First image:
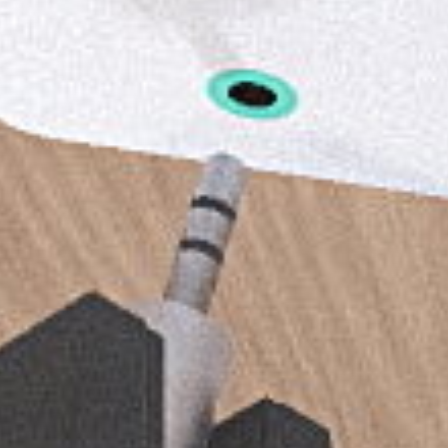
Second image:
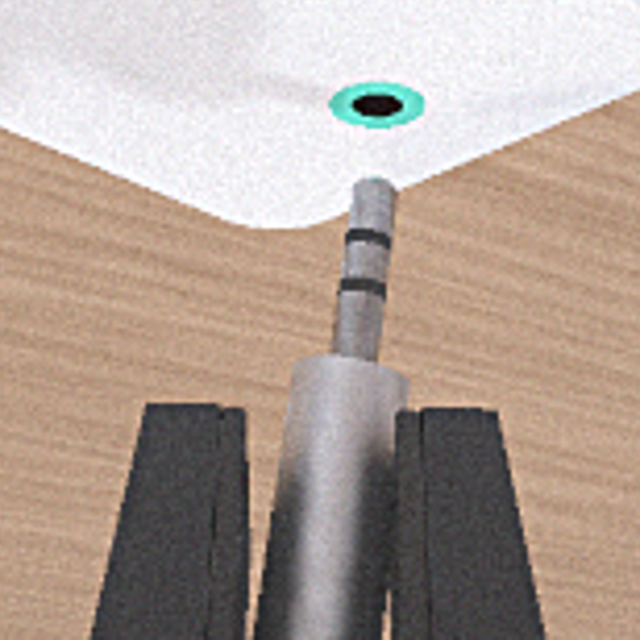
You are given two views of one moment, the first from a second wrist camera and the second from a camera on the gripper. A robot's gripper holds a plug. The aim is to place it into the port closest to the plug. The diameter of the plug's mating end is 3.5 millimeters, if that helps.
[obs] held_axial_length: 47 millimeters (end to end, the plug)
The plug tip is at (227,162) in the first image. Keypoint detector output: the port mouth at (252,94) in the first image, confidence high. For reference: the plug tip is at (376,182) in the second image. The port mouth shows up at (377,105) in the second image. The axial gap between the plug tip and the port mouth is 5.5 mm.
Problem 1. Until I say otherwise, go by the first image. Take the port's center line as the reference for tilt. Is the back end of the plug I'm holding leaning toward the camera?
Yes.
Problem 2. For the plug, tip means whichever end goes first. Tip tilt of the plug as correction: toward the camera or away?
As correction, the tip should be tilted 3.3° toward the camera.
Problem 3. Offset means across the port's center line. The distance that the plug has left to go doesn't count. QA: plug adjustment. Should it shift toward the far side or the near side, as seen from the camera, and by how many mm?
Near side, 1.1 mm
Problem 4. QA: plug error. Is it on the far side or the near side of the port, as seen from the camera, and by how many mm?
Far side, 1.1 mm
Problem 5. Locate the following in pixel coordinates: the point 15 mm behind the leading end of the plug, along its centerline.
(173,344)
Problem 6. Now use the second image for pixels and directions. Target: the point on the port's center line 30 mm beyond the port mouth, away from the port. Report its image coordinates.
(382,537)
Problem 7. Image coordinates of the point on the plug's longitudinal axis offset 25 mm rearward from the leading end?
(328,552)
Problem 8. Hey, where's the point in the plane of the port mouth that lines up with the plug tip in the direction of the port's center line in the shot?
(375,115)
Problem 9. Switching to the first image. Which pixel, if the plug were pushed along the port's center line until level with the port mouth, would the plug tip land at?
(236,99)
